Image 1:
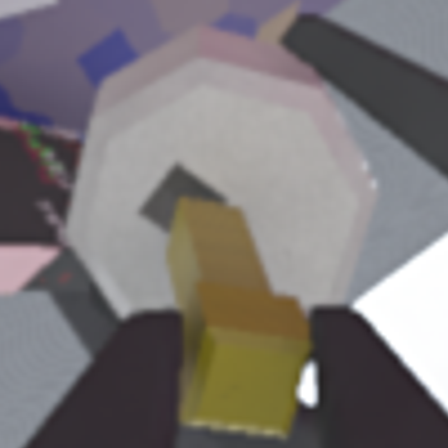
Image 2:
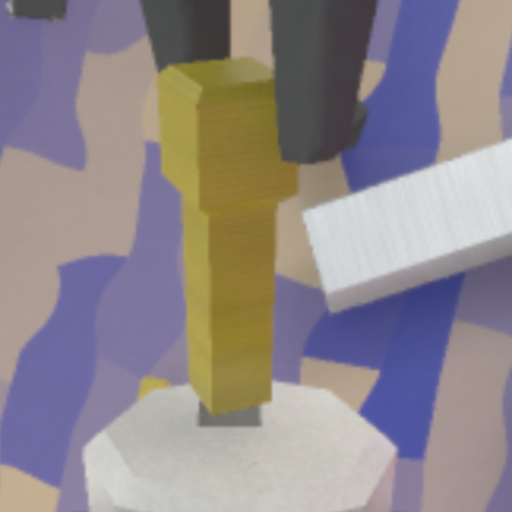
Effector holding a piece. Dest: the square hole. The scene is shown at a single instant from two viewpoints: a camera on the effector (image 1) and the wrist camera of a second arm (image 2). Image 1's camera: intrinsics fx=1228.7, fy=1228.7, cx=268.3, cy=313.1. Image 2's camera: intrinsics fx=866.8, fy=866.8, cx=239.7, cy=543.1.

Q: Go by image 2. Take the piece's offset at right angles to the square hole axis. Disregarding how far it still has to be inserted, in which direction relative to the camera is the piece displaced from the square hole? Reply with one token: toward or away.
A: toward
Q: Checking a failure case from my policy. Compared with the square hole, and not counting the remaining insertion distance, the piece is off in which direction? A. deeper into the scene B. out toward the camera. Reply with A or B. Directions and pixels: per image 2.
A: B
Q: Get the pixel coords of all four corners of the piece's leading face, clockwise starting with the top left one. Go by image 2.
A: (193, 388), (243, 376), (266, 403), (214, 416)
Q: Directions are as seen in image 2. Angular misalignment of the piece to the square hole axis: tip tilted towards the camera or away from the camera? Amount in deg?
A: Away, 8.3°
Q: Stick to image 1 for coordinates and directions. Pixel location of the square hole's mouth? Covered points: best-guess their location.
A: (183, 206)
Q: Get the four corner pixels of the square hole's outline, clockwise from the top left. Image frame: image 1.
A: (176, 161), (229, 200), (190, 249), (136, 212)
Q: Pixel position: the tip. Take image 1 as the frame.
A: (202, 229)
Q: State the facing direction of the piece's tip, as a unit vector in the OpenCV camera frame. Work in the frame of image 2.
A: [0.00, 0.74, 0.67]
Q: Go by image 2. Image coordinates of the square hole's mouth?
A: (229, 412)
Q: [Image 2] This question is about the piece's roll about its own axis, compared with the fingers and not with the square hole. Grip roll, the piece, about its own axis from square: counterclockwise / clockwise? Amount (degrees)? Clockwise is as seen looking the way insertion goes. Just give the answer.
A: Clockwise, 15.5°
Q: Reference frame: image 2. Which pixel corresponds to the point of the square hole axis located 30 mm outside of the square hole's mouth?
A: (227, 134)
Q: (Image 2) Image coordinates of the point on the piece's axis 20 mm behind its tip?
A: (228, 220)
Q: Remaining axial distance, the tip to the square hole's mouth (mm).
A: 3.3 mm
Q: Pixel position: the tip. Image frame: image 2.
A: (229, 395)
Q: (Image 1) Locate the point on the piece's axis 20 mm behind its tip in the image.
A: (228, 316)
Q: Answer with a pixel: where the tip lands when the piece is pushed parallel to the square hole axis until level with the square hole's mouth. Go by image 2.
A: (229, 422)
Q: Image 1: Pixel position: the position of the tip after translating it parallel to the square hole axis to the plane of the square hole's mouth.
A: (202, 219)
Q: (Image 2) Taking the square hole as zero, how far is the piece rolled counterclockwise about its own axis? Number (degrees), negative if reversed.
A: +23.7
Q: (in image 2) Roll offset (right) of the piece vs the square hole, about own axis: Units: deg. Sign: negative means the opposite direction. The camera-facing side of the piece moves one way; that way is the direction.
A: +23.7
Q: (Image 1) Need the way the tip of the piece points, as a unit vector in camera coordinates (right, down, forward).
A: [-0.17, -0.47, 0.86]
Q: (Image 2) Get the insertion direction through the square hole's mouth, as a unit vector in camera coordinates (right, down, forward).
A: [0.00, 0.83, 0.55]
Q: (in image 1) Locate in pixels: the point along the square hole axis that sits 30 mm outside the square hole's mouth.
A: (180, 314)
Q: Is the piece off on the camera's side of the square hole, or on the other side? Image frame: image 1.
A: the other side
